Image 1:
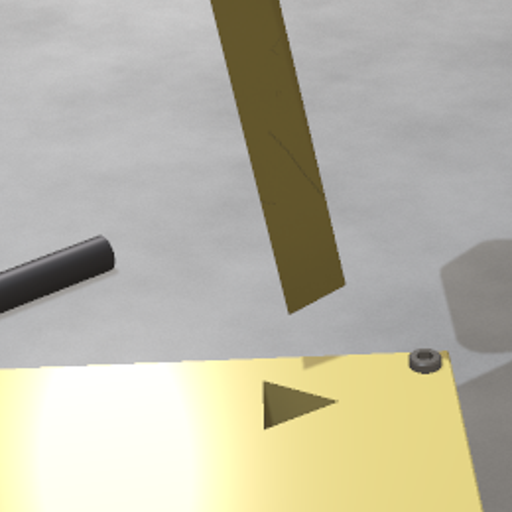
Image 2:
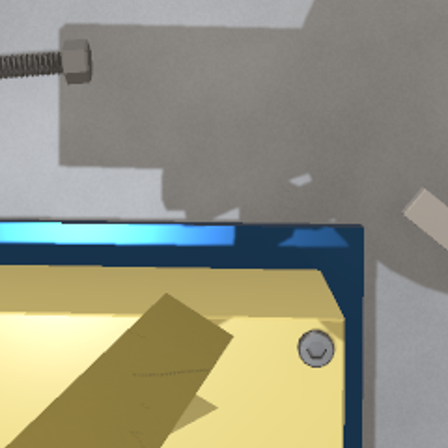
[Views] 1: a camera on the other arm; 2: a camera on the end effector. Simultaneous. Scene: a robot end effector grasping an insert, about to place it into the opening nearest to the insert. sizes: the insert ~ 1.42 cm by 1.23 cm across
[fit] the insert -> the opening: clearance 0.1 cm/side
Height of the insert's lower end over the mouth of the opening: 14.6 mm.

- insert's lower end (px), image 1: [307, 293]
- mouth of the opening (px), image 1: [288, 403]
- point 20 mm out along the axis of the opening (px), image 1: [285, 314]
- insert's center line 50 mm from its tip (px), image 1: [254, 76]
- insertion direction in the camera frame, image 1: [0.03, 0.95, 0.30]
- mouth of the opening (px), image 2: [166, 406]
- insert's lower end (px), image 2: [188, 333]
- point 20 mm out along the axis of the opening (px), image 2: [160, 440]
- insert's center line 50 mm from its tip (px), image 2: [109, 429]
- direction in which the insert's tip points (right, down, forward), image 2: [0.26, -0.06, 0.96]
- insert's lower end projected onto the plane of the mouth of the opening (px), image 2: [190, 315]
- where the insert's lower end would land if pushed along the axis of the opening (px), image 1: [309, 355]
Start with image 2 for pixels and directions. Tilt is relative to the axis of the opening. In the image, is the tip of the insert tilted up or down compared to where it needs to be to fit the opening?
up
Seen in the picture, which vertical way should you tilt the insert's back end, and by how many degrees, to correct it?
Up, 2°
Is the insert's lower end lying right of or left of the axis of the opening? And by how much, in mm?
right, 4.8 mm
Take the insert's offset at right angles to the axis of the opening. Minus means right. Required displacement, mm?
4.8 mm
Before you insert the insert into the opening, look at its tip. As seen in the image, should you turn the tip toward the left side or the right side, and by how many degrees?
The left side, 10 degrees
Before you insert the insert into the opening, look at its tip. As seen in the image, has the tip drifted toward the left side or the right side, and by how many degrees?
The right side, 10 degrees
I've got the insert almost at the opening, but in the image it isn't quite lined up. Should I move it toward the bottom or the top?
bottom
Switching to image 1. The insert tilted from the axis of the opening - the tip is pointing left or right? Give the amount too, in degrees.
right, 10°
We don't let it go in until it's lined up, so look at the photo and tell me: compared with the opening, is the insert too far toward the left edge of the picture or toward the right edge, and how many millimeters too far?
Toward the right edge, 4.5 mm
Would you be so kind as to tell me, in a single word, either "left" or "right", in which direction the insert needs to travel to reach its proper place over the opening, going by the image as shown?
left
